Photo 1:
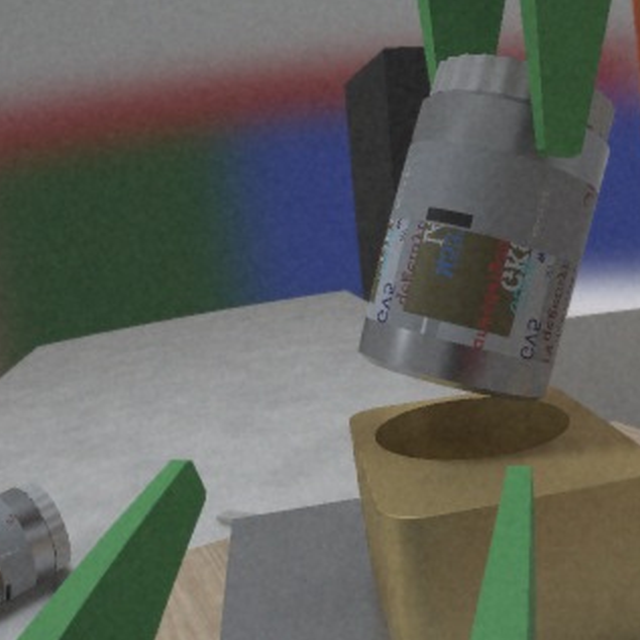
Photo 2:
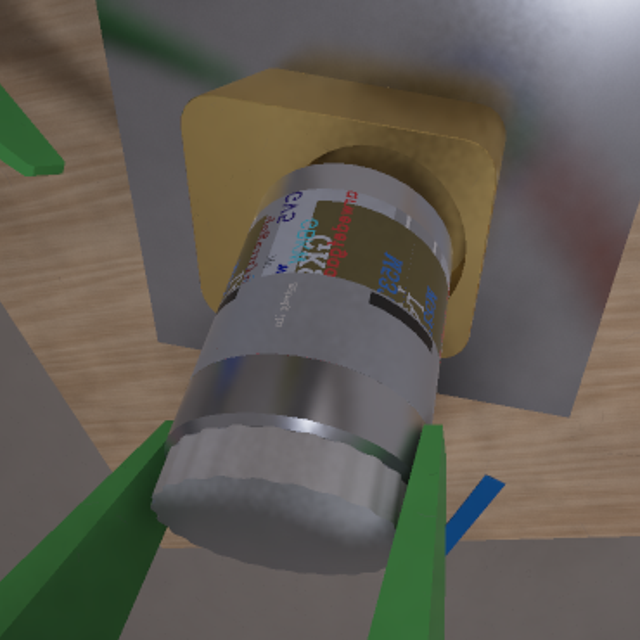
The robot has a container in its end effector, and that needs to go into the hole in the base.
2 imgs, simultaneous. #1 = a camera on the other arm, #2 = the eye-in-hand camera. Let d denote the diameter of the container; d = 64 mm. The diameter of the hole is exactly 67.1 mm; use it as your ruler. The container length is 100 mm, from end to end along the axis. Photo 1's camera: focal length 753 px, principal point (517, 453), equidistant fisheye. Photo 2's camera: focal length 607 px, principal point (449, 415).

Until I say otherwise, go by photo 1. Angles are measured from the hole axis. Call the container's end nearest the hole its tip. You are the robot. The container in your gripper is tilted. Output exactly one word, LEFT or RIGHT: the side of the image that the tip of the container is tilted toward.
LEFT
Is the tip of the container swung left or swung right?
It's swung left.
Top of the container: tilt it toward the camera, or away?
Toward
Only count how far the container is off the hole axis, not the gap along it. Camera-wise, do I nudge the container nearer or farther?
farther
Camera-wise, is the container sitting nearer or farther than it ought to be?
nearer
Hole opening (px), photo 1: (472, 424)
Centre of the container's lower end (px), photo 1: (450, 377)
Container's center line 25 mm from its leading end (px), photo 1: (469, 303)
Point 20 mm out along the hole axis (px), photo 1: (467, 368)
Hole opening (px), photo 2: (373, 244)
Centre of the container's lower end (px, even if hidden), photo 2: (356, 245)
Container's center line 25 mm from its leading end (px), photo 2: (342, 302)
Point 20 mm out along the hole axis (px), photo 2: (359, 267)
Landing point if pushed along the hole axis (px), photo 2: (369, 226)
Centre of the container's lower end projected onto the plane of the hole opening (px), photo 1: (455, 429)
